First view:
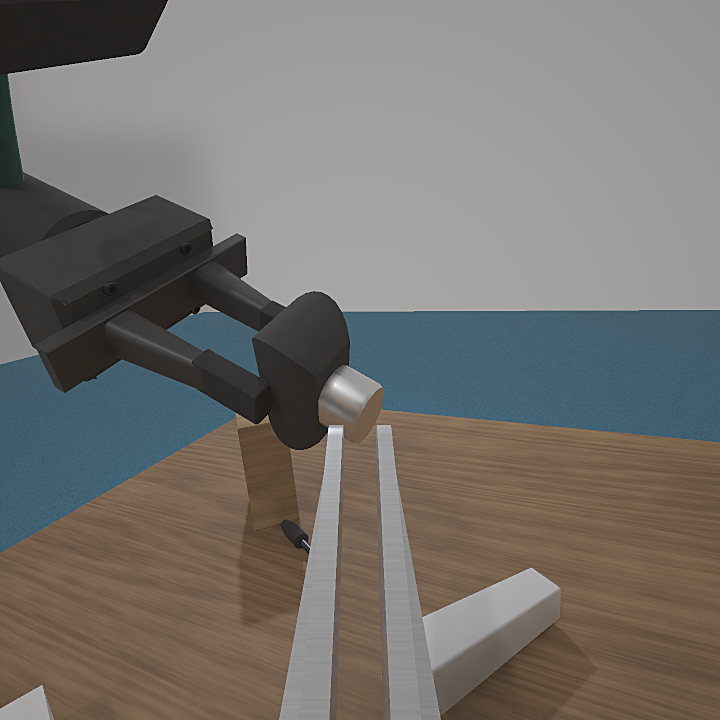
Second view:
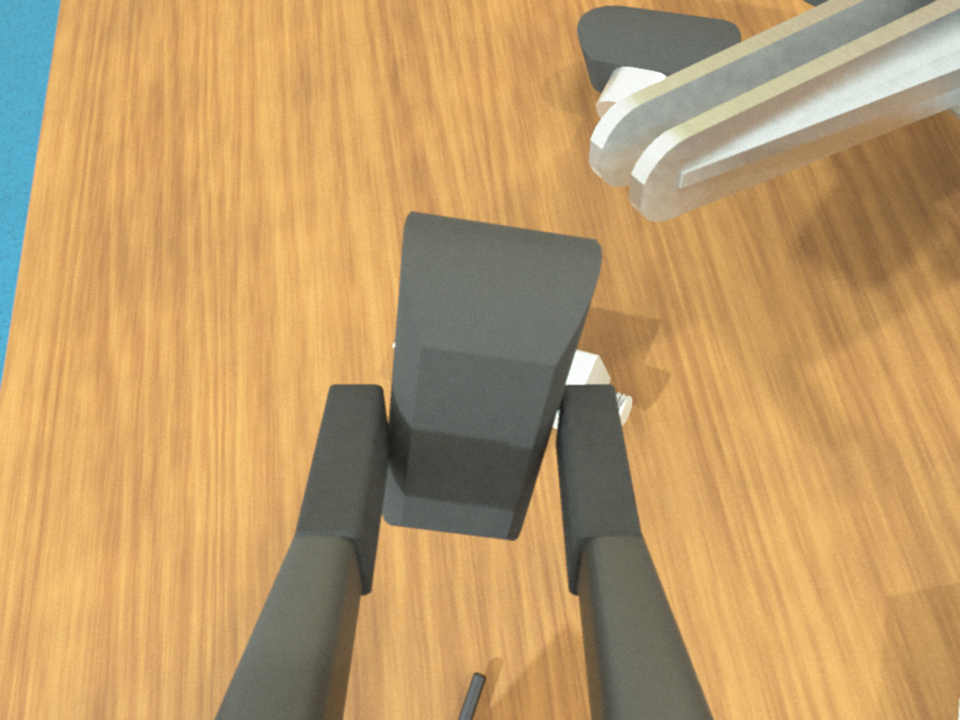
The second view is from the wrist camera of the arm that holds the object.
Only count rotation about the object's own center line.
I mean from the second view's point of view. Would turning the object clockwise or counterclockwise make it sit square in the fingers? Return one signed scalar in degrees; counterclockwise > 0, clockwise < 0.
8

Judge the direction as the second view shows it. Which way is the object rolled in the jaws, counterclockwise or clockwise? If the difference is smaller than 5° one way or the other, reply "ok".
clockwise

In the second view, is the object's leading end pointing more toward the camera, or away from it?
away

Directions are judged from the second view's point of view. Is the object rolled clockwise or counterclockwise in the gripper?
clockwise
